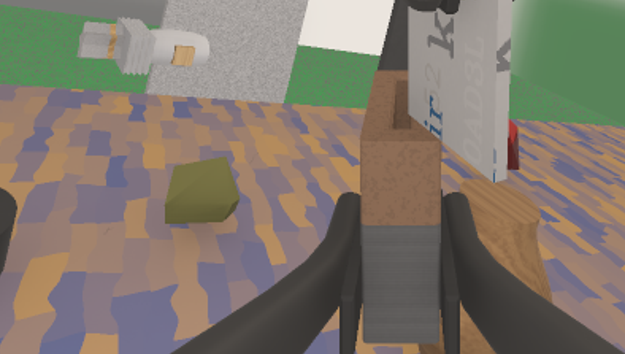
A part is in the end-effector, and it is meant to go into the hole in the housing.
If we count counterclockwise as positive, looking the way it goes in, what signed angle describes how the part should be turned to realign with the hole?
-27°
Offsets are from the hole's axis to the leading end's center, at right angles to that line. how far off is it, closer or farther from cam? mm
closer, 17.9 mm
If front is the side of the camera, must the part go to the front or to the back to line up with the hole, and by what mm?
To the back, 17.9 mm.
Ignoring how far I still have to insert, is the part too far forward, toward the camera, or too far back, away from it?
It's too far forward.
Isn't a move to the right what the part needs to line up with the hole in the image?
No
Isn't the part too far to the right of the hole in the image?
Yes
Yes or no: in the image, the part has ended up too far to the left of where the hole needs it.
No
